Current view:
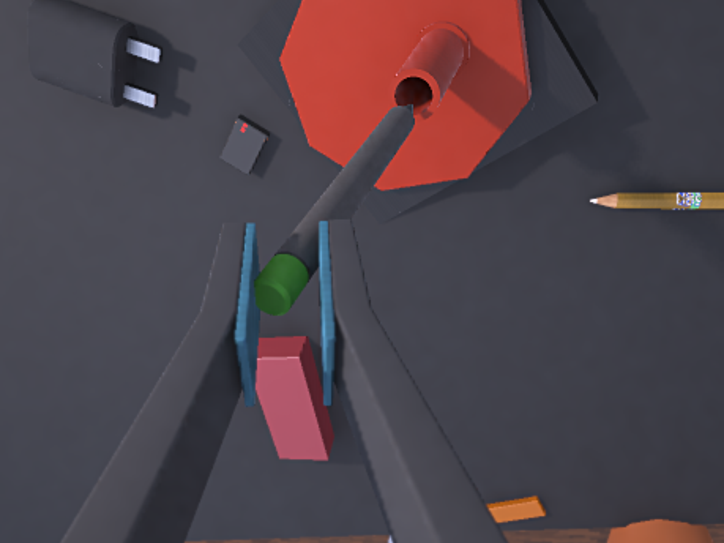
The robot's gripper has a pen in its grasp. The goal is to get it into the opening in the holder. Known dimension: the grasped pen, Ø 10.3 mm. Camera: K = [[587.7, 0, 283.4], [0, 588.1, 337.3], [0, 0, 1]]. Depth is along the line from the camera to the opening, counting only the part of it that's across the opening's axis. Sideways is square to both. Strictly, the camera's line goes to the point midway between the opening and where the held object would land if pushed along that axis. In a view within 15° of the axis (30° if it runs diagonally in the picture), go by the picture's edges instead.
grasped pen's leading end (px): [411, 105]
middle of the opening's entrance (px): [413, 96]
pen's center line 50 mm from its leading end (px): [367, 165]
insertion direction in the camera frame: [0.39, -0.66, 0.65]
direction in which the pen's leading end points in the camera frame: [0.41, -0.62, 0.67]
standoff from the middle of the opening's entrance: 1.2 mm
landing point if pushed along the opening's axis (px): [412, 104]

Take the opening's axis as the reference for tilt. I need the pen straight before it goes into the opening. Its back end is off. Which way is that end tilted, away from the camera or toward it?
Toward the camera.

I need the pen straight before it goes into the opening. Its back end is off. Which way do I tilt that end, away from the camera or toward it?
Away from the camera.

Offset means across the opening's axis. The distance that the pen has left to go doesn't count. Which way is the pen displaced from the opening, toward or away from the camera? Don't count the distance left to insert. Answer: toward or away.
away

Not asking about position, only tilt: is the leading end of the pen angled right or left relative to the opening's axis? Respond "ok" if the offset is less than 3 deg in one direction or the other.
ok

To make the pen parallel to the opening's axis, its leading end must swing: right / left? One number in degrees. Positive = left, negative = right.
2
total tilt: 3 deg
